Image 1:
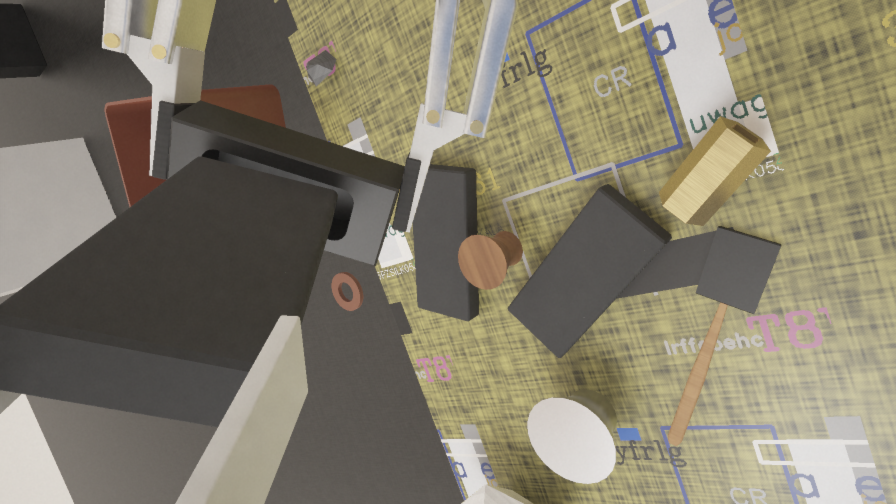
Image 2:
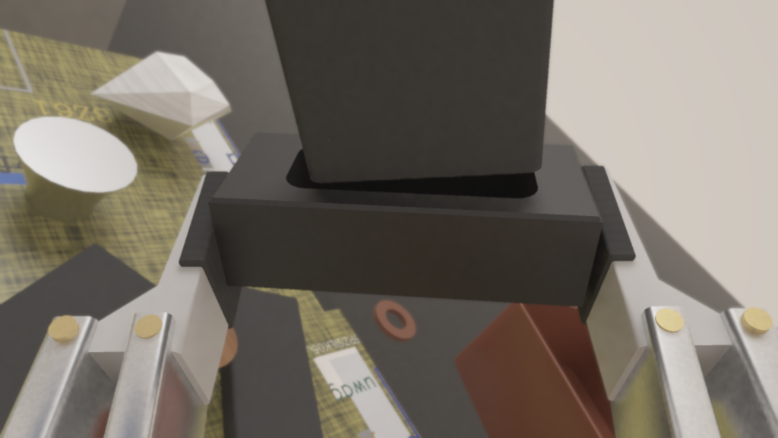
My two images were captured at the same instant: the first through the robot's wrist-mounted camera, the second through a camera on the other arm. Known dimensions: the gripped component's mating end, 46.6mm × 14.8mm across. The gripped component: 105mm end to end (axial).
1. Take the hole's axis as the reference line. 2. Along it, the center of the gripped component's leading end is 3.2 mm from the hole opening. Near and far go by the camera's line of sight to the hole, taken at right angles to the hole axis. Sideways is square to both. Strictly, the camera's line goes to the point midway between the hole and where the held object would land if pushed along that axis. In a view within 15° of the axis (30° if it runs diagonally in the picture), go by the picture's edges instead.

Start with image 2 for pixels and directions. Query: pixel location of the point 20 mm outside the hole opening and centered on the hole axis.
(413, 79)

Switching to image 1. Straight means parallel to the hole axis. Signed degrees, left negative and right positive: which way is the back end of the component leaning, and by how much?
+2°

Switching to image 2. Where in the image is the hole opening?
(411, 169)

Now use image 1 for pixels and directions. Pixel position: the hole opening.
(275, 196)

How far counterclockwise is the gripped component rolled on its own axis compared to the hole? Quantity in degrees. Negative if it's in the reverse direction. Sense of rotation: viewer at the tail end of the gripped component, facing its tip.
1

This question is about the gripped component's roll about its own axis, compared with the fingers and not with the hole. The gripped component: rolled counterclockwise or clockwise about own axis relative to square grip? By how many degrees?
clockwise, 15°

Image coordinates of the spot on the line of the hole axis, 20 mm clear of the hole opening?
(255, 222)

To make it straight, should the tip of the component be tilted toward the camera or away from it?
The tip should be tilted 10° toward the camera.

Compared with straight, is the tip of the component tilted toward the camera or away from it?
The tip is tilted 10° away from the camera.

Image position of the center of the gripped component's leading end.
(265, 193)

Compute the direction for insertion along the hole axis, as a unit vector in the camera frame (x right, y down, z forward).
[0.06, -0.49, 0.87]

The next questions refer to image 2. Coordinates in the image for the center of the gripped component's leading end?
(424, 160)

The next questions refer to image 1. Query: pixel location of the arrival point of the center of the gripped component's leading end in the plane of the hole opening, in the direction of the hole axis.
(268, 189)

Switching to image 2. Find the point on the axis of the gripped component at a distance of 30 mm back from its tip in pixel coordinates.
(411, 20)

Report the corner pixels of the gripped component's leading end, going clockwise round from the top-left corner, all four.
(325, 149), (528, 137), (536, 172), (316, 183)

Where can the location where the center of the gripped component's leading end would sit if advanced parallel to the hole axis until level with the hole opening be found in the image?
(423, 173)

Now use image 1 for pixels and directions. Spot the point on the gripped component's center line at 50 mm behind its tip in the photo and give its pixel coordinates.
(224, 251)

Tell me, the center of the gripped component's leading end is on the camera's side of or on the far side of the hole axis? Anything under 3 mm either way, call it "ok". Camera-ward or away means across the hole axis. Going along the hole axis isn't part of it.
ok

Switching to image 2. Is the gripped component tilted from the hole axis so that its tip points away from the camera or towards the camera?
away
